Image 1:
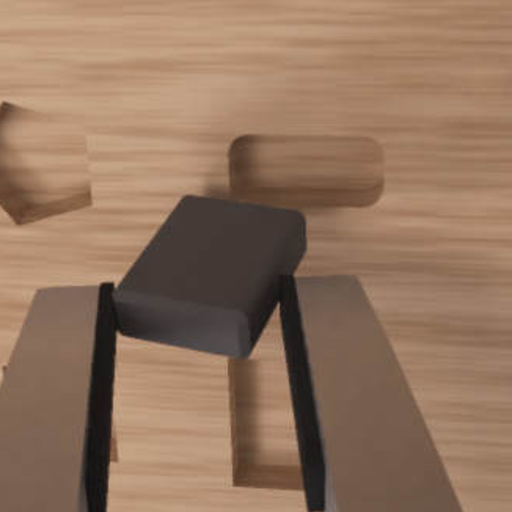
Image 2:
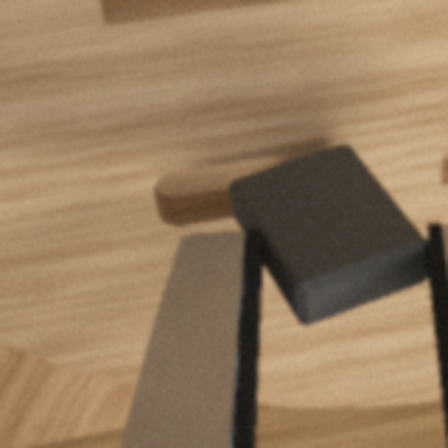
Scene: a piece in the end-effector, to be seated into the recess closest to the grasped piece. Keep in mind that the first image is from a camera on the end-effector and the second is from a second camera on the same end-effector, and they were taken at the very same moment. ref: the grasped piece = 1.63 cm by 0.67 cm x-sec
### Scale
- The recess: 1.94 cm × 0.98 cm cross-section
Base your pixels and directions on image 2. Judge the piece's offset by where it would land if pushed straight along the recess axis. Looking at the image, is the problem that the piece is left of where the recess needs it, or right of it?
It's right of it.
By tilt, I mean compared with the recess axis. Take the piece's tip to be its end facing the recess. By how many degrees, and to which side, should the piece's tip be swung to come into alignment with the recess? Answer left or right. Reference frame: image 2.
14 degrees, right
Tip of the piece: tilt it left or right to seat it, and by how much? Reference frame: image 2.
Right by 14°
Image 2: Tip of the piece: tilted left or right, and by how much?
Left by 14°
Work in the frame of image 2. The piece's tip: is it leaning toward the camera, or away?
away
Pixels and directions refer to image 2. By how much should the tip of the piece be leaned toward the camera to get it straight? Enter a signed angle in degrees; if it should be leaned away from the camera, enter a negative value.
6°
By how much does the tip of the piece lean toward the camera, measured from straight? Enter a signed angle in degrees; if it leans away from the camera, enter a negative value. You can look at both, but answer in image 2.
-6°
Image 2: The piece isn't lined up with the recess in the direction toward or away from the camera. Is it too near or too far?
Too near
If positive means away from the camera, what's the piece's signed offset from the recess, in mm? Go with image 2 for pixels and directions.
-4.4 mm
